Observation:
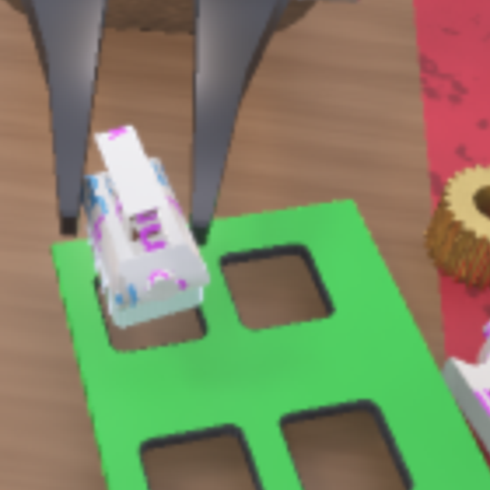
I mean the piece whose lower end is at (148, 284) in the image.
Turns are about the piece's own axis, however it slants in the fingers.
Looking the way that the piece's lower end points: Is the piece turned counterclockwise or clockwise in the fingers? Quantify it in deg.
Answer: 19 degrees counterclockwise

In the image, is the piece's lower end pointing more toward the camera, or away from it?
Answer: Away

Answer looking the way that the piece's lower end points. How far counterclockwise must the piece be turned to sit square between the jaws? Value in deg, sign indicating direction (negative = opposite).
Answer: -19
